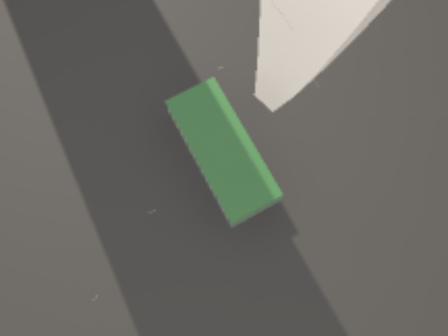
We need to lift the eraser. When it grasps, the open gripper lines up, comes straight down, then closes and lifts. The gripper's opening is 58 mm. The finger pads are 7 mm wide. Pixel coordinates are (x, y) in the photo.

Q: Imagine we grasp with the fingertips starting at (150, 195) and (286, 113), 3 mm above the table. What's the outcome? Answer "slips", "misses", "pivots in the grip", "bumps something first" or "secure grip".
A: secure grip
